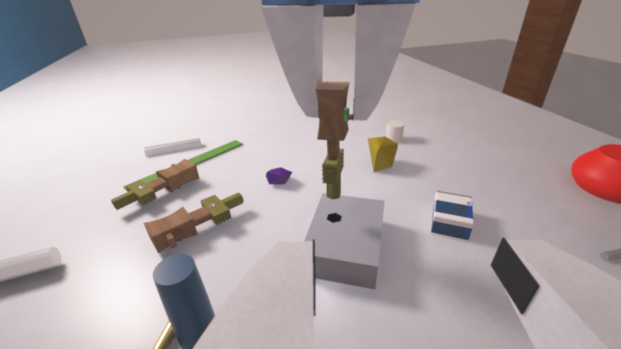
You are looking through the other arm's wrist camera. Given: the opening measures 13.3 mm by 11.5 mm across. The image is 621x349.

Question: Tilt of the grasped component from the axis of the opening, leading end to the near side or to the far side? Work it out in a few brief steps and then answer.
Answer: Leading end at (333, 195)
50 mm back along its center line: (333, 133)
If it were straight, that would be at (334, 135)
The difference has a component of 2.8 px to the far side
At about 0.63 px/mm, that's 2.8 / 0.63 = 4.4 mm
Its upper end leans asin(4.4 / 50) = 5° that way, so its leading end points to the near side
Answer: near side

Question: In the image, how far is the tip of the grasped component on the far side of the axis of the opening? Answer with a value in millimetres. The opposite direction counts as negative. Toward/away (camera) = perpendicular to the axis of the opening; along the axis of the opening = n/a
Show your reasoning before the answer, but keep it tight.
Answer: Leading end at (333, 195), opening at (334, 217)
Gap along the axis ≈ 23.5 mm
Pushed straight in, it lands at (333, 219)
Its miss has a component of 2.0 px to the near side
Scale that way ≈ 0.81 px/mm
Offset = 2.0 / 0.81 = 2.5 mm
Answer: -2.5

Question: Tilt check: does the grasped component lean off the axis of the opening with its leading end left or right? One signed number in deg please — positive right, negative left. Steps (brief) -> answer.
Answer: Leading end at (333, 195)
50 mm back along its center line: (333, 133)
If it were straight, that would be at (334, 135)
The difference has a component of 0.8 px left
At about 1.47 px/mm, that's 0.8 / 1.47 = 0.5 mm
Its upper end leans asin(0.5 / 50) = 1° that way, so its leading end points right
Answer: +1
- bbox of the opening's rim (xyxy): [326, 212, 341, 222]
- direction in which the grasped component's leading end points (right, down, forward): [0.04, 0.89, 0.46]
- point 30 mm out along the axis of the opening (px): (334, 187)
